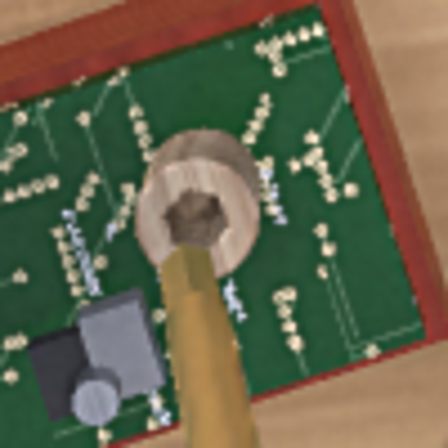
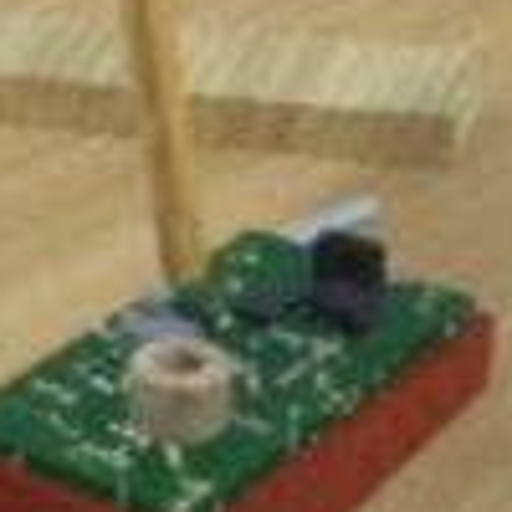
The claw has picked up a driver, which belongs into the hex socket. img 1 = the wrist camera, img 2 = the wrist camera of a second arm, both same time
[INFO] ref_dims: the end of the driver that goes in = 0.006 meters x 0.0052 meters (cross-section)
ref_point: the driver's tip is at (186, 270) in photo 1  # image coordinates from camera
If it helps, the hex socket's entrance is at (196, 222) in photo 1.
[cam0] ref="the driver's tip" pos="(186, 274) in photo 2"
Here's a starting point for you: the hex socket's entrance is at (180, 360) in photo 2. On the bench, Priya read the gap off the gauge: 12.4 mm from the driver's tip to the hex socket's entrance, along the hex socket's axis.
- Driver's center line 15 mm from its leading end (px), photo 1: (203, 352)
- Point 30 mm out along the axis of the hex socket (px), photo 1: (165, 378)
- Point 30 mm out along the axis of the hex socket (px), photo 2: (189, 132)
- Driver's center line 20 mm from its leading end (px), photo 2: (164, 126)
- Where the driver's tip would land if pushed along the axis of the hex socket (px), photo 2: (183, 364)
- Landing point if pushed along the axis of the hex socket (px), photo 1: (198, 213)

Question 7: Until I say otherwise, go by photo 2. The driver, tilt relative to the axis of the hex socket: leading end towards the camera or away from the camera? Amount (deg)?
6° away

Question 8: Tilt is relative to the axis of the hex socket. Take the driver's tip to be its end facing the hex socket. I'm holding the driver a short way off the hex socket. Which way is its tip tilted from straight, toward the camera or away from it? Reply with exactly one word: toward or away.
away

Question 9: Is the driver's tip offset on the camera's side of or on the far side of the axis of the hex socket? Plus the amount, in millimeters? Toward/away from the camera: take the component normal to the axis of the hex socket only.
0.8 mm to the camera's side

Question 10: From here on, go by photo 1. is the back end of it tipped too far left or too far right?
right

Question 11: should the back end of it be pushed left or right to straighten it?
left

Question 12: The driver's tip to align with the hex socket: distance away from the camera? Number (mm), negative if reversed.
0.9

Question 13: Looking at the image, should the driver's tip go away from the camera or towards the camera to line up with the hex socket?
Away
